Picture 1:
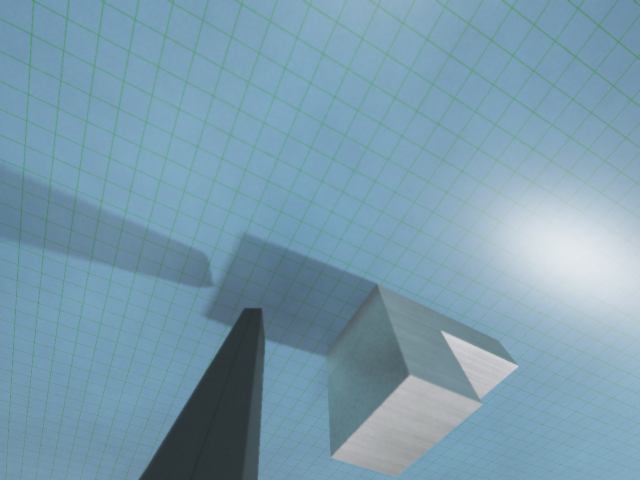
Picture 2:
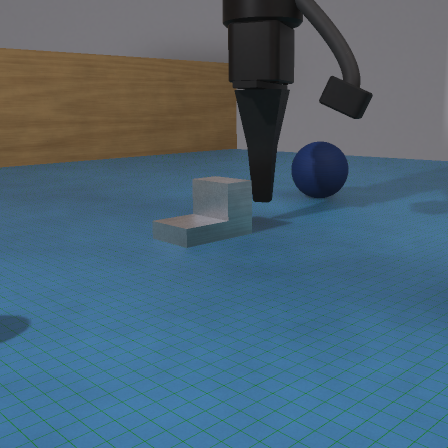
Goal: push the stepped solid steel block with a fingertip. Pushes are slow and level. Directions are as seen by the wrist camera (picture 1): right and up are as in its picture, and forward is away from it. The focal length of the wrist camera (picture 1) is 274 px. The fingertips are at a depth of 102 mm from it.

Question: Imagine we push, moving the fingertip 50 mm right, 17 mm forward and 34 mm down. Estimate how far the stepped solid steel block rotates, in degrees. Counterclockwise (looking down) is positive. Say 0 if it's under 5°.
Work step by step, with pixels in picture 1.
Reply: The push goes from (256, 323) to (381, 390).
In picture 1, it goes mostly right.
The center of mass is at (406, 370). Projected to the push's height, it's at (407, 374).
The push's line passes below the center of mass.
Pushing right, below the center of mass, turns it counterclockwise.
Answer: 31

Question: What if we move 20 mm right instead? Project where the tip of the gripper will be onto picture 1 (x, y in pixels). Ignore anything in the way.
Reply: (308, 323)

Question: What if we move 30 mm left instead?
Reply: (176, 323)

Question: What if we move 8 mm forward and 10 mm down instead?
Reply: (260, 341)
